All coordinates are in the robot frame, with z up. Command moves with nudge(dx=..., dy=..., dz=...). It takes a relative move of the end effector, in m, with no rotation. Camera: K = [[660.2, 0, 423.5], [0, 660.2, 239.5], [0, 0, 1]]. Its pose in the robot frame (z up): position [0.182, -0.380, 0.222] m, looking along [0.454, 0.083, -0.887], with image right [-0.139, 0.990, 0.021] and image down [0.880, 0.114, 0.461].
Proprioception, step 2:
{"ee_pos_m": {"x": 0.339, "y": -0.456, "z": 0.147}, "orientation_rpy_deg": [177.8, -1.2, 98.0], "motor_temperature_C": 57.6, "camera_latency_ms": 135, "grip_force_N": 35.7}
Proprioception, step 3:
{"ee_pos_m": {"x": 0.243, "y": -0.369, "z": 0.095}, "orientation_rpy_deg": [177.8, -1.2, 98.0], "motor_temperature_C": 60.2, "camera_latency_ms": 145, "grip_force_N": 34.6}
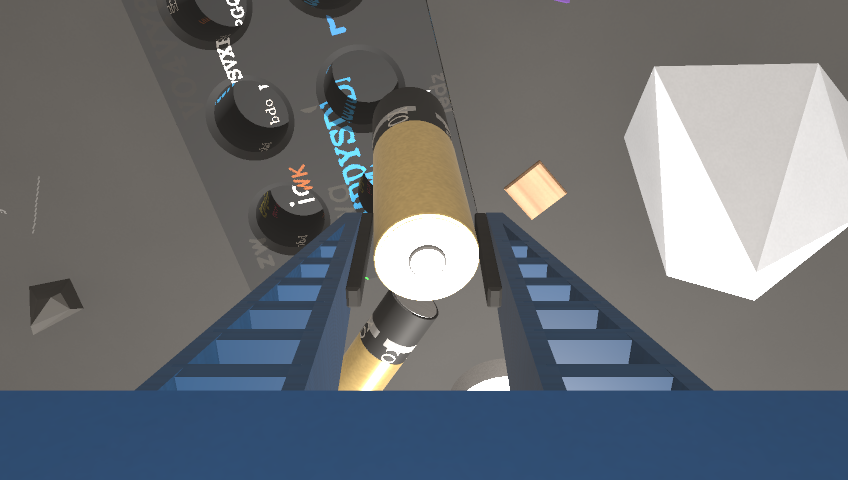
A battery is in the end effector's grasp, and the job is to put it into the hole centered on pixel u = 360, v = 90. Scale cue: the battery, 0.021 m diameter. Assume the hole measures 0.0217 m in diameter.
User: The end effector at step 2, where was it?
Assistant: {"x": 0.339, "y": -0.456, "z": 0.147}

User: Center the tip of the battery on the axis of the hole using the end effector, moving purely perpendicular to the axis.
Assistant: nudge(dx=-0.006, dy=-0.015, dz=0.000)
